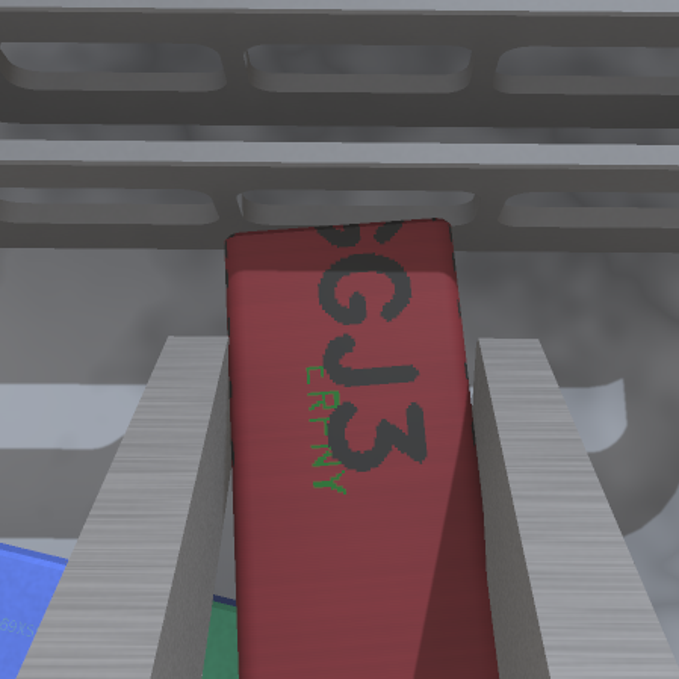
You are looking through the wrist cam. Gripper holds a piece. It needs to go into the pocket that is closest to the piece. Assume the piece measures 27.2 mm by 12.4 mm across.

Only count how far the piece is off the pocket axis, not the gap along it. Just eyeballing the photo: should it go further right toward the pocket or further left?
It should go further right.
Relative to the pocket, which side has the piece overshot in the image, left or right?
Left
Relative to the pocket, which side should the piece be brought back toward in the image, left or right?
Right
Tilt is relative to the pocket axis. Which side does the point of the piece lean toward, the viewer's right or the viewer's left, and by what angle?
The viewer's left, 4.8°
